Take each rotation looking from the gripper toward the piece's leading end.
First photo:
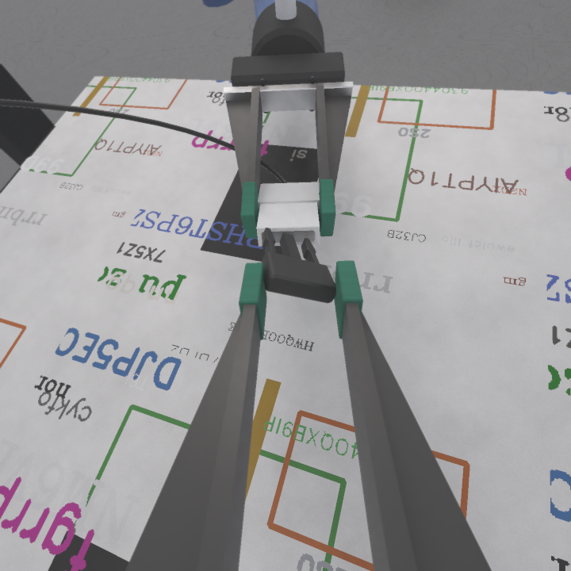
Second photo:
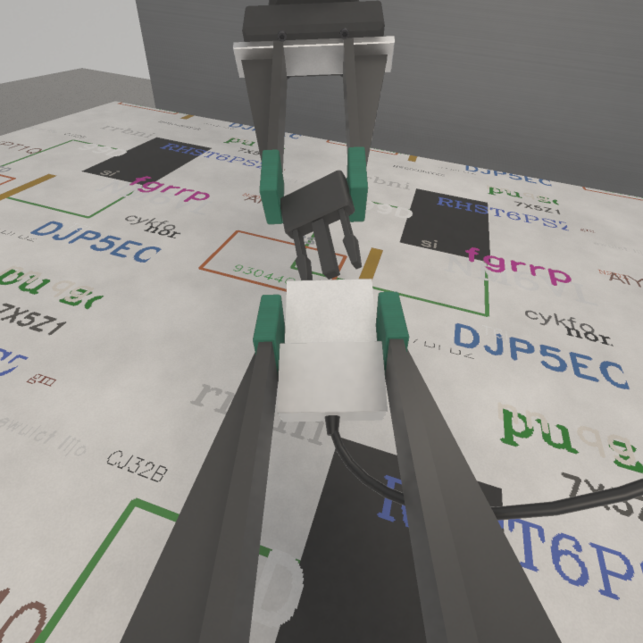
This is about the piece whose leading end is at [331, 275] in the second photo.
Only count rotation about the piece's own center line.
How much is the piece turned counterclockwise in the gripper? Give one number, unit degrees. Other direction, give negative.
-23

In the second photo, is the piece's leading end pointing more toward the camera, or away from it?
Toward

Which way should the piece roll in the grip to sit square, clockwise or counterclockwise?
Counterclockwise
